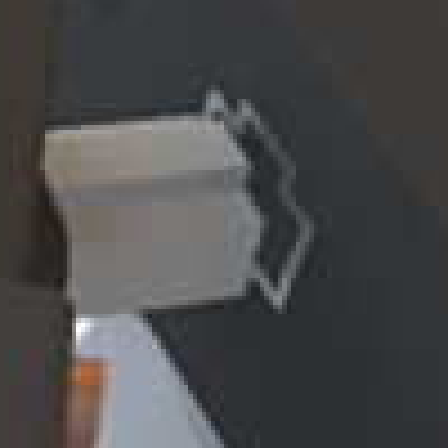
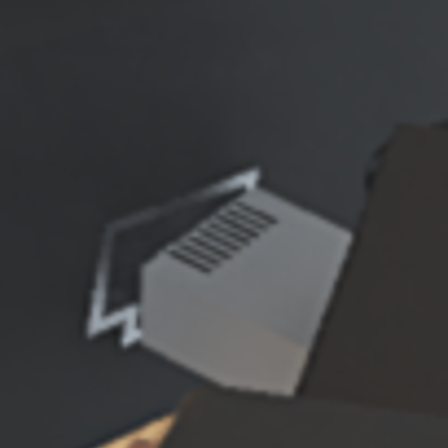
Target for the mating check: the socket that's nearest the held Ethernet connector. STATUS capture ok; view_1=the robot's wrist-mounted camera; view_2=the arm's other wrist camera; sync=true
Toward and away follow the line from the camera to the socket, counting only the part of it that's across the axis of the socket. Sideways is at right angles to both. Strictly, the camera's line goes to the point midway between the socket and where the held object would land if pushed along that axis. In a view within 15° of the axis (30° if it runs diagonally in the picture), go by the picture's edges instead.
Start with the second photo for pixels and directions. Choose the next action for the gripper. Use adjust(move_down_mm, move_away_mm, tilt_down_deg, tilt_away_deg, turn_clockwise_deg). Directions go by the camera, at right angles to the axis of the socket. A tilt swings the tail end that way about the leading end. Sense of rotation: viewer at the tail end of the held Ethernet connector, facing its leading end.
adjust(0.1, -0.1, 6, -7, 8)

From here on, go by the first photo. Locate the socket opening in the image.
[246, 197]

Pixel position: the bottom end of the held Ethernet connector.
[222, 203]

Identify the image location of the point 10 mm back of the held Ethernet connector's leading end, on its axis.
[92, 220]

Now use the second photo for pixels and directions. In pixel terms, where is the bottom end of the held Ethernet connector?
[195, 261]

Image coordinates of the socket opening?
[175, 249]

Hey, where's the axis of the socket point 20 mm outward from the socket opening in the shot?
[382, 384]

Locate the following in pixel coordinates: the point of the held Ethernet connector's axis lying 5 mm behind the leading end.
[253, 290]

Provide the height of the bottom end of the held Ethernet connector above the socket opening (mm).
1.9

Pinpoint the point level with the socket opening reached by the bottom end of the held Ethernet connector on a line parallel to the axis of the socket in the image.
[176, 249]

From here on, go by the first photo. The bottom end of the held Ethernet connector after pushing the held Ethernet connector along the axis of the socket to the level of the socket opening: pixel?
[245, 196]
